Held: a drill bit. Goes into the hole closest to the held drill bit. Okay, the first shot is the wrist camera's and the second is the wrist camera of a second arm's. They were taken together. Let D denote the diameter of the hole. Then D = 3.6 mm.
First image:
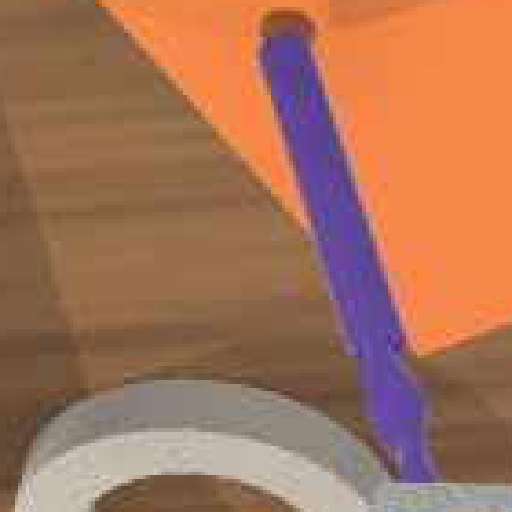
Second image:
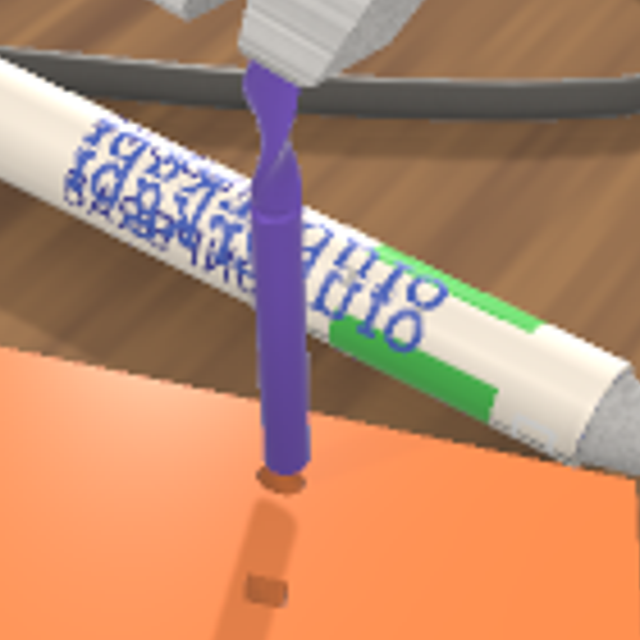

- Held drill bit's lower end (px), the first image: (282,48)
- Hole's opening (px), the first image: (288,30)
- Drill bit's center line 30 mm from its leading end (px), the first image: (407,439)
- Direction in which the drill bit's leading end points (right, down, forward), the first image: [-0.30, -0.75, 0.59]
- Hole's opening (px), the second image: (280,479)
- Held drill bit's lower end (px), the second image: (287,459)
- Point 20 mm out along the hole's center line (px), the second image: (352,230)
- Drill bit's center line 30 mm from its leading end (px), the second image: (272,124)
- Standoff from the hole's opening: 1.6 mm
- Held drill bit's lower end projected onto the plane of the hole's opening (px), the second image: (281,478)
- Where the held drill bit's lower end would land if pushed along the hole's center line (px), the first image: (285,30)
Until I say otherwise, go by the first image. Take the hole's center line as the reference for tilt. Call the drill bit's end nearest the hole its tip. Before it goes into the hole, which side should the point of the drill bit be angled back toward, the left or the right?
It should be angled back toward the right.
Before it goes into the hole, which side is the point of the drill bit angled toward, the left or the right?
It's angled toward the left.
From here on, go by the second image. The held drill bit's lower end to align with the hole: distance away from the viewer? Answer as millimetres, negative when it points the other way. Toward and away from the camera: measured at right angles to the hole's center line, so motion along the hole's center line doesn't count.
-0.1
